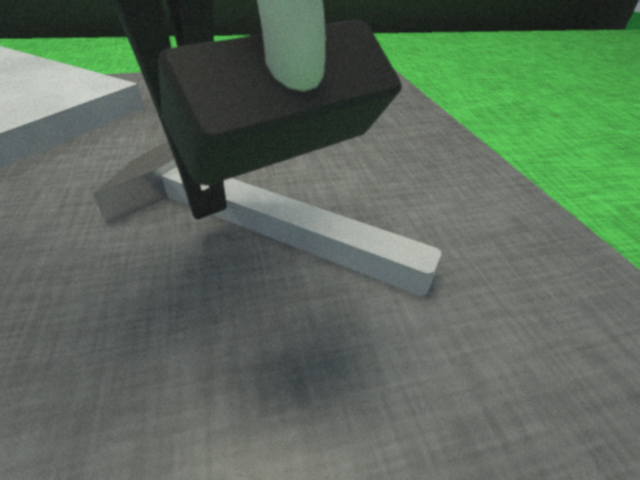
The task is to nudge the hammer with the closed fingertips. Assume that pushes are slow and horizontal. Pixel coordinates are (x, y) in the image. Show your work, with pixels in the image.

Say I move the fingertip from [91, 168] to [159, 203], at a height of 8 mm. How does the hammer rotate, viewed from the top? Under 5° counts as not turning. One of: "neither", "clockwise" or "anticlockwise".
Center of mass: [178, 174]
Looking along the push, its line passes 26 mm right of the center of mass.
Pushing on the right turns it counterclockwise.
Answer: anticlockwise
